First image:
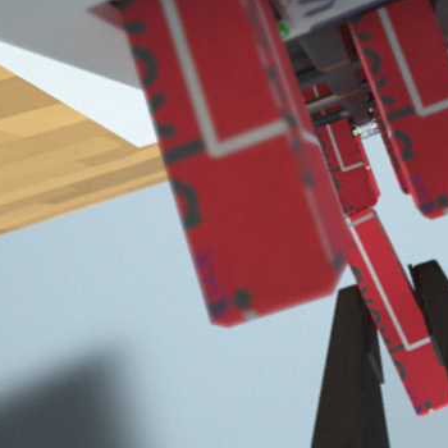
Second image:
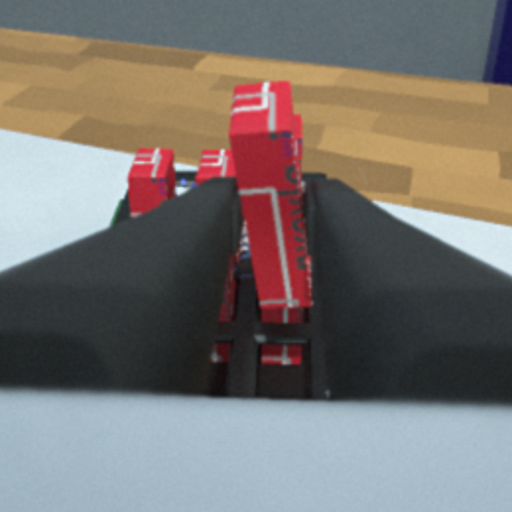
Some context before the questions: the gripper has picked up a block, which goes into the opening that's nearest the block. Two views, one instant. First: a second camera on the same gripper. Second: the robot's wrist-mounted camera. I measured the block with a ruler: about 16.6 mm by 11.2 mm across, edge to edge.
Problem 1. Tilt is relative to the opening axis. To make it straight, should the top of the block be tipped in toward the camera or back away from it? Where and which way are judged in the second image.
It should be tipped 7.2 degrees back away from the camera.
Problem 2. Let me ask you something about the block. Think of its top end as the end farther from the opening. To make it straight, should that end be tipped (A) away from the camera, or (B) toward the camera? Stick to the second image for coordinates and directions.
A
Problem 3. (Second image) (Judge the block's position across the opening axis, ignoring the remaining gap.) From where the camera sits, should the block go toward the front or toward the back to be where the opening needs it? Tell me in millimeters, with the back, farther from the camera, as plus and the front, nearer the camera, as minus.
+1.0 mm
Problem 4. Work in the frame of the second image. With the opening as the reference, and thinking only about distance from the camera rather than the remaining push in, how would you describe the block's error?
Closer to the camera than the target
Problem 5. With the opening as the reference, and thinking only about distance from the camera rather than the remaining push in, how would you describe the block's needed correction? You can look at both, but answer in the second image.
Further from the camera
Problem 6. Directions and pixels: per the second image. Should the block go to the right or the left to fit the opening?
It should go to the left.
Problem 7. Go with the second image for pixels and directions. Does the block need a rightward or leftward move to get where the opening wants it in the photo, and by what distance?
Leftward, 0.7 mm
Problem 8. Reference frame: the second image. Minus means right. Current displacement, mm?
-0.7 mm
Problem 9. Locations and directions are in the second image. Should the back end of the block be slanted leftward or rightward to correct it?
It should be slanted rightward.
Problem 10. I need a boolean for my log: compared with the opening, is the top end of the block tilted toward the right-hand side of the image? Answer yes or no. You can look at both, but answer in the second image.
no
